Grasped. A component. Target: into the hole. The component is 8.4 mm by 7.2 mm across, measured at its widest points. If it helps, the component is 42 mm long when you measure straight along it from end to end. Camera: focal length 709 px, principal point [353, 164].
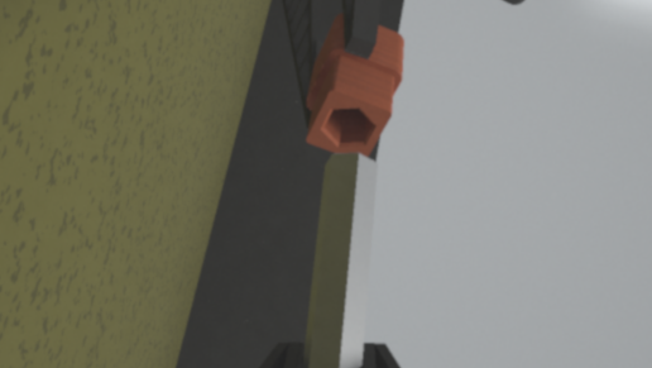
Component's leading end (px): [351, 161]
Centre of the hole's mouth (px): [348, 127]
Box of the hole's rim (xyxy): [324, 109, 371, 144]
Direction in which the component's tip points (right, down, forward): [0.09, -0.91, 0.41]
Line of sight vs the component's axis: 66°
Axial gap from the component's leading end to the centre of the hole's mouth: 17.1 mm
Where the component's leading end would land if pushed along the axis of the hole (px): [359, 95]
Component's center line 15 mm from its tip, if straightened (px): [342, 233]

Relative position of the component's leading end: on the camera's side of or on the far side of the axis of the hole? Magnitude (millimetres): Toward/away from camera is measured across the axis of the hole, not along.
7.4 mm to the camera's side

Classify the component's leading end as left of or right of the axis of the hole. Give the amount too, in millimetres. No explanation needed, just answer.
1.3 mm right

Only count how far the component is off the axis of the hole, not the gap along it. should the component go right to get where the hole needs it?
no

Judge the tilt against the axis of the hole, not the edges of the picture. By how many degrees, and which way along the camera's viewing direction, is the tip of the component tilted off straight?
24° toward the camera

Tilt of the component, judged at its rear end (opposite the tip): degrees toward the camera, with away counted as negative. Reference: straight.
-24°

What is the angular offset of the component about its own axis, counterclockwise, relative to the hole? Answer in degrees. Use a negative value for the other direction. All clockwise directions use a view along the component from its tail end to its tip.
4
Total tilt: 24°
